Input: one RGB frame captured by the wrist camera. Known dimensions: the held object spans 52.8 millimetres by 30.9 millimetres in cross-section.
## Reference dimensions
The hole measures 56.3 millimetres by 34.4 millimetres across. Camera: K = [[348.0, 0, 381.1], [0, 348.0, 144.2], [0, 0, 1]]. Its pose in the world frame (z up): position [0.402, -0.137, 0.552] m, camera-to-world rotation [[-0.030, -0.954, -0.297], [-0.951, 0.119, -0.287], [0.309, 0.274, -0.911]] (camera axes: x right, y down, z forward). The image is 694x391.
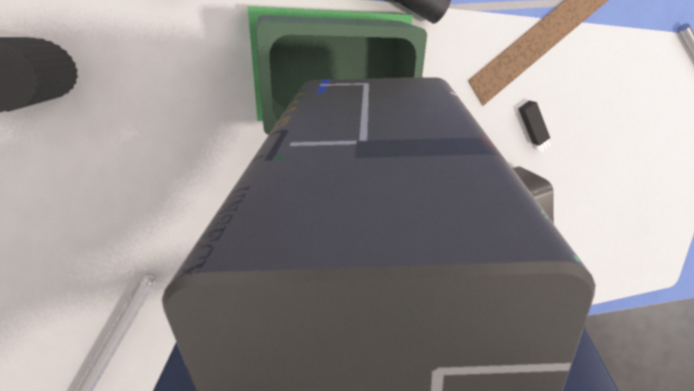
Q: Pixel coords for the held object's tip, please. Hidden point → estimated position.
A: [375, 120]

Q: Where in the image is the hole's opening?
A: [346, 82]

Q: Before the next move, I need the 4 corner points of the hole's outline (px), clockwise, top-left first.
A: [267, 33], [418, 38], [409, 120], [273, 126]

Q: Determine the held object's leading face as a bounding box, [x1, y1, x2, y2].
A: [300, 78, 449, 158]

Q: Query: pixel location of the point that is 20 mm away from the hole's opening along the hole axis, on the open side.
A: [359, 97]

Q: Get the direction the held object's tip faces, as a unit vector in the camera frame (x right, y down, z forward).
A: [-0.02, -0.43, 0.90]

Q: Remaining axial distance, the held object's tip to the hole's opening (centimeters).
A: 1.86 cm

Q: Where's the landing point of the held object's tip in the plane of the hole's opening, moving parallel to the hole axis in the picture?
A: [362, 103]

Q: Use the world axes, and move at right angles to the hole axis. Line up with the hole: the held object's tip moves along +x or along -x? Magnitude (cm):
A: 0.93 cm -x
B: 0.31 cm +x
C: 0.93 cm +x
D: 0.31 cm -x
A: C

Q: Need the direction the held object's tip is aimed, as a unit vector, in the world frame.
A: [0.14, -0.29, -0.95]

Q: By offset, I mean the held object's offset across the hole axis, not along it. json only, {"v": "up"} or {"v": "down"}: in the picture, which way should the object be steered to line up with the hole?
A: {"v": "up"}

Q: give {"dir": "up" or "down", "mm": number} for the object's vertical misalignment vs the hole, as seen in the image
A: {"dir": "down", "mm": 9.5}

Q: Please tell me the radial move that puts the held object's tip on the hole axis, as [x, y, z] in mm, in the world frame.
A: [9.3, 6.3, 1.4]

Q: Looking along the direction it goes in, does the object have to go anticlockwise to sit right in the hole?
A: No

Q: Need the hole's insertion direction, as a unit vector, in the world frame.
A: [0.15, -0.01, -0.99]
